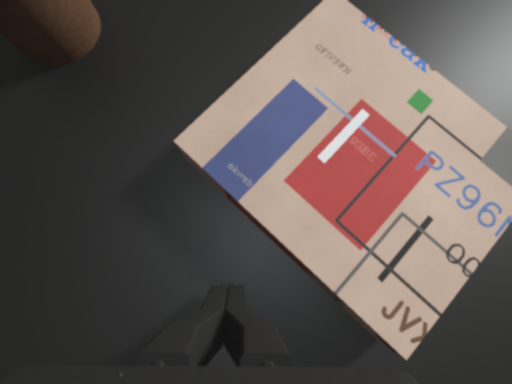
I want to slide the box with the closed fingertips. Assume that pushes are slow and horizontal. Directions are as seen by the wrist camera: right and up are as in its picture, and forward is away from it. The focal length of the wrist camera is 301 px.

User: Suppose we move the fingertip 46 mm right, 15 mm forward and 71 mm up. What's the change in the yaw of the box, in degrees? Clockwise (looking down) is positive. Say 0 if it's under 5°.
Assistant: 12
